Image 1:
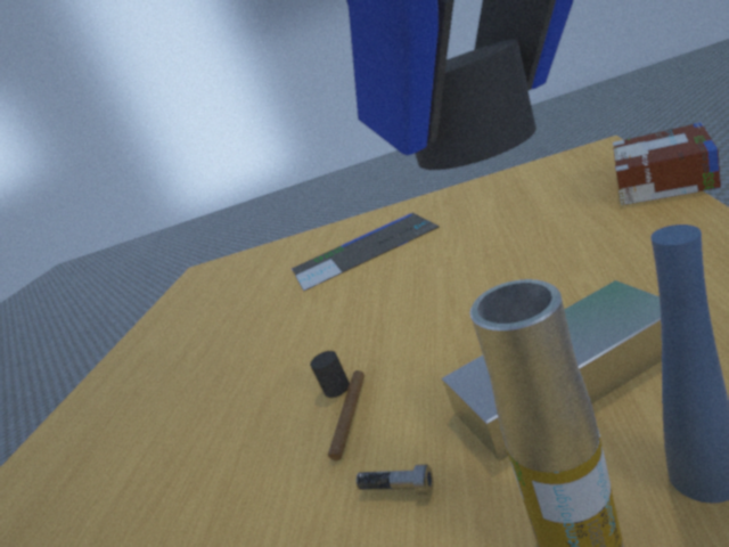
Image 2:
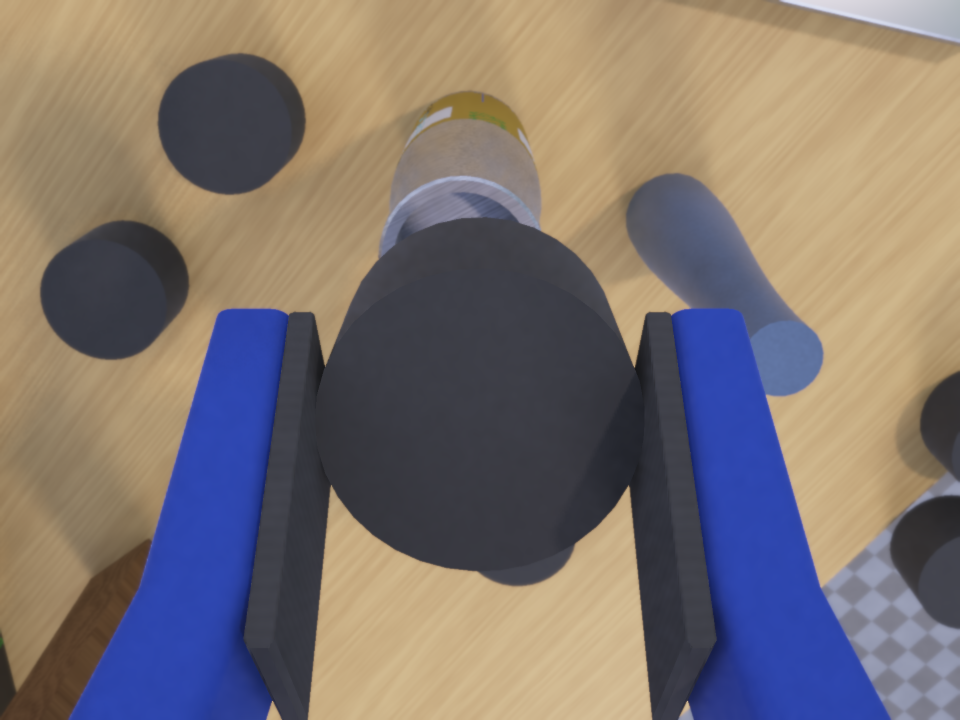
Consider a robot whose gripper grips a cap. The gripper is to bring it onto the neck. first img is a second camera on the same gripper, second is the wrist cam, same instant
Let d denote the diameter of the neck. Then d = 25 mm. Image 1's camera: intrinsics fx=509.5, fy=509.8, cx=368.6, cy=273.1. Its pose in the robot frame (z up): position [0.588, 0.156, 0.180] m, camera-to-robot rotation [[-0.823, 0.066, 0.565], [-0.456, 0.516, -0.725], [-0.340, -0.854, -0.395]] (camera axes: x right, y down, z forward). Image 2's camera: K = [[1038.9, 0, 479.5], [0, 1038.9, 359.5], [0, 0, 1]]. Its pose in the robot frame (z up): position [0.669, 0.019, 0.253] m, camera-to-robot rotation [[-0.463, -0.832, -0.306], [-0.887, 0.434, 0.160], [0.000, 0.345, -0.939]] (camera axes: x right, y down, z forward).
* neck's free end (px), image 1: [513, 302]
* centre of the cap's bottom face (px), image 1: [475, 146]
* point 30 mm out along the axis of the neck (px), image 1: [486, 204]
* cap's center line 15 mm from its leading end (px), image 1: [459, 86]
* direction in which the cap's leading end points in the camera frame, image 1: [0.34, 0.85, 0.39]
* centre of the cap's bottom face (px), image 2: [479, 351]
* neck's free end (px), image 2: [461, 260]
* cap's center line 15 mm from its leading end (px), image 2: [479, 404]
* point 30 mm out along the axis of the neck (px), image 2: [457, 323]
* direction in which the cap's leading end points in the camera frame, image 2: [0.00, -0.35, 0.94]
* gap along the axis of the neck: 44.3 mm
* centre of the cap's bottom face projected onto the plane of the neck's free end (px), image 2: [479, 250]
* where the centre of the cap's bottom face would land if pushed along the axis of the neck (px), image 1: [515, 296]
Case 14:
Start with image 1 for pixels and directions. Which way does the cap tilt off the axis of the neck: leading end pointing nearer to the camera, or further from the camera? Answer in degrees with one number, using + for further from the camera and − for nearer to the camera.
0
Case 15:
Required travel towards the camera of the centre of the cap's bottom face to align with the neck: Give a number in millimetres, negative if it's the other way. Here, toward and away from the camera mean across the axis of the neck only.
2.9
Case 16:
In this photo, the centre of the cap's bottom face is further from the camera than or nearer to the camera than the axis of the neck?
further
